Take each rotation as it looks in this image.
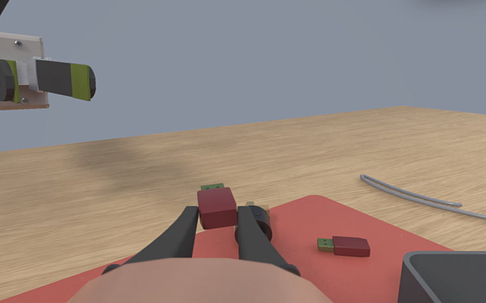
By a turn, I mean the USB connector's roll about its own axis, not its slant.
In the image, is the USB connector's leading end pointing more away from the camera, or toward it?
away
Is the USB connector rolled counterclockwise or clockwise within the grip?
counterclockwise
